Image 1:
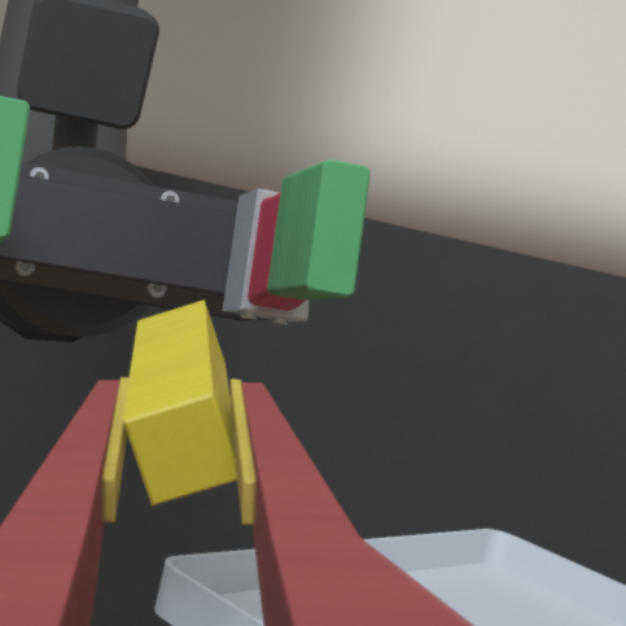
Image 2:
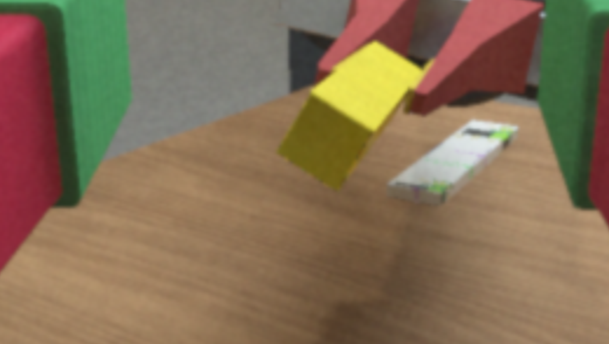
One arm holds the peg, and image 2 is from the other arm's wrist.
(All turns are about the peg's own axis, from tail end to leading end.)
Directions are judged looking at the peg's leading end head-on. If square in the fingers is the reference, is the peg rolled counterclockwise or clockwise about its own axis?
Clockwise
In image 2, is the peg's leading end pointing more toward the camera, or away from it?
Toward
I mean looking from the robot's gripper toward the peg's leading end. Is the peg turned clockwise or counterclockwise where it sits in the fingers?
Counterclockwise
